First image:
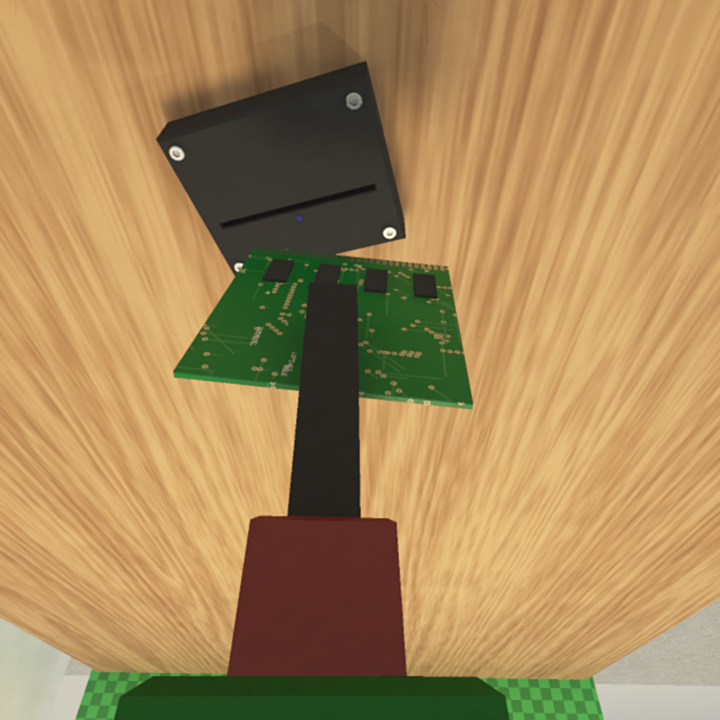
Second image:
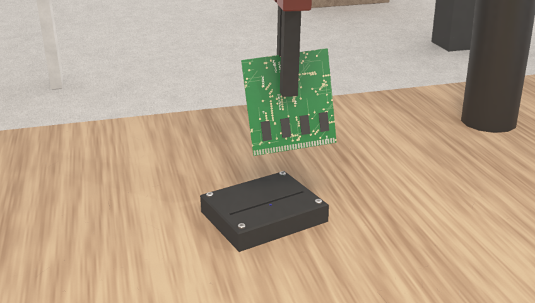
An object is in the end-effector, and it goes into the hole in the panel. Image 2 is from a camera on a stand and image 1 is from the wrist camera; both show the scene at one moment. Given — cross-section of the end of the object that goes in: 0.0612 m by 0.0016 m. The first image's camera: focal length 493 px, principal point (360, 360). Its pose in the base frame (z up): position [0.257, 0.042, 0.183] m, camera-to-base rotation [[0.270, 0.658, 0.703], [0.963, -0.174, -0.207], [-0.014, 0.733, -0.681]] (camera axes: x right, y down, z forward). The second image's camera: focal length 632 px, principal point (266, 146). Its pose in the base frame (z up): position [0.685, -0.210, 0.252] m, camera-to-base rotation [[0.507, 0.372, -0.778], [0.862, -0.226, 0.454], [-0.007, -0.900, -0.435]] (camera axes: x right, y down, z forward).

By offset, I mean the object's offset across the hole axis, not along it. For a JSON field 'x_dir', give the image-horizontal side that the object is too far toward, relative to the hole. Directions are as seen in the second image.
right
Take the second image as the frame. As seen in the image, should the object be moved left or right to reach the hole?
Left
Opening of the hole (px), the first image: (295, 207)
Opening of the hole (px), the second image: (267, 202)
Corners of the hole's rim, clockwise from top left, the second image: (229, 212), (301, 190), (303, 192), (230, 214)
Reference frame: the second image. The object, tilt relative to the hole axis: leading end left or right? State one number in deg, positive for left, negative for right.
-7
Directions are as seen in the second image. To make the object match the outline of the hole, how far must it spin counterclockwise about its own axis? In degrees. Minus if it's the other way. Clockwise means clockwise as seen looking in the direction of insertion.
20
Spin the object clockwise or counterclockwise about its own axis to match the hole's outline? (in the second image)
Counterclockwise
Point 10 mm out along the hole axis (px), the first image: (292, 221)
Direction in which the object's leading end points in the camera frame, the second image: [0.12, 0.96, 0.25]
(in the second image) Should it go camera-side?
Yes.
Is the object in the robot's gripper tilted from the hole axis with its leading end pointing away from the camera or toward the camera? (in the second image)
Toward
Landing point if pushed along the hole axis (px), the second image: (294, 195)
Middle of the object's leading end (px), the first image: (351, 258)
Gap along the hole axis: 38.0 mm
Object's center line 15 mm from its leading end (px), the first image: (346, 278)
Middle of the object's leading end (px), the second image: (295, 149)
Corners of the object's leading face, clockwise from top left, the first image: (258, 246), (444, 265), (443, 270), (258, 251)
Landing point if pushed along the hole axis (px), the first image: (353, 197)
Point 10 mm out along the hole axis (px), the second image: (267, 190)
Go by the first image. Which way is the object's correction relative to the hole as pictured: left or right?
Left
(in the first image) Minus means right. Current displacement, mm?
-21.0 mm
